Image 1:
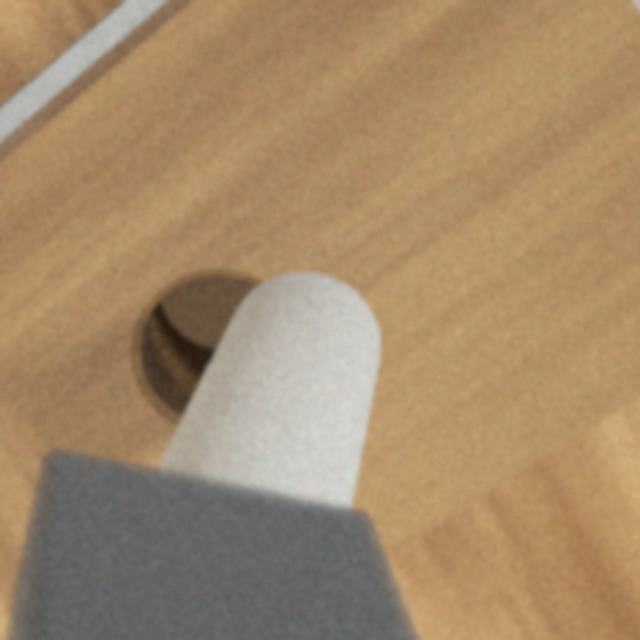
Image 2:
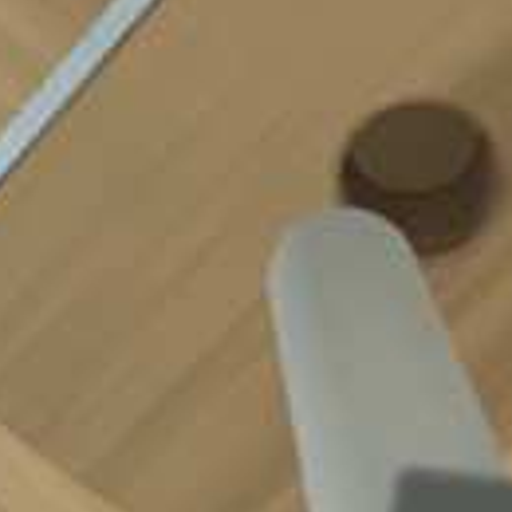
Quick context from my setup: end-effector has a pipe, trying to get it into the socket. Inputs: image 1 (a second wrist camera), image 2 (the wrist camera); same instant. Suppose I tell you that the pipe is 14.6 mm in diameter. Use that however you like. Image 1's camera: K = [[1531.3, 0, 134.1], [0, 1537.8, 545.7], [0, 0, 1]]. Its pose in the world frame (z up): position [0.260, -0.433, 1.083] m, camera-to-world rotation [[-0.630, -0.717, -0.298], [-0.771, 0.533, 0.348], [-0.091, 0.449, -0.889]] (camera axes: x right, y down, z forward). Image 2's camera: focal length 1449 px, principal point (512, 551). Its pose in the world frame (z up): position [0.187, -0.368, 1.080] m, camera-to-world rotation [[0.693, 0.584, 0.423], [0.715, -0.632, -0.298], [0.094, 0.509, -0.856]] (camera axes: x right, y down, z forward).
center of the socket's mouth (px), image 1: (217, 354)
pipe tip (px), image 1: (303, 347)
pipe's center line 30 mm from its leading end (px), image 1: (263, 464)
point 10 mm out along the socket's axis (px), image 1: (213, 389)
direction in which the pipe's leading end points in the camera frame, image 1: [0.20, -0.42, 0.89]
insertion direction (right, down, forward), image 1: [0.09, -0.45, 0.89]
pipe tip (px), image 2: (343, 280)
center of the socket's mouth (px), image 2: (419, 184)
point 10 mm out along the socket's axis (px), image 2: (423, 214)
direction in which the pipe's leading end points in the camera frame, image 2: [-0.21, -0.51, 0.83]
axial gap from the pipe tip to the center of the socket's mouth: 11.5 mm
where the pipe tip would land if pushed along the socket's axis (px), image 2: (344, 241)
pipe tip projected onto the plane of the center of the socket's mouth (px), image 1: (302, 309)

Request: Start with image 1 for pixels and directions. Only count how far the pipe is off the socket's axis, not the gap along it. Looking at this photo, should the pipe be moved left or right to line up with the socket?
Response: It should be moved left.

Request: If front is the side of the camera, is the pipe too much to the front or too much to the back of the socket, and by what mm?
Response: Too much to the front, 5.3 mm.

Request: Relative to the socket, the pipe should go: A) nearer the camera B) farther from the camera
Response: B

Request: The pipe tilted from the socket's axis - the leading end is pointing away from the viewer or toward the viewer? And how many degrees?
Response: away, 1°

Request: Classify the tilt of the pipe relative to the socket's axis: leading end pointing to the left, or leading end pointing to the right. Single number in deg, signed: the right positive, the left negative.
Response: +7

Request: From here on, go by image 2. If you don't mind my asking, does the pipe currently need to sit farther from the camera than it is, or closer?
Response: closer

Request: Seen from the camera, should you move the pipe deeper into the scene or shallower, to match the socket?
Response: Shallower

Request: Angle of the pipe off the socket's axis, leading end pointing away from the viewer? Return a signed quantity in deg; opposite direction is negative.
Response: -1
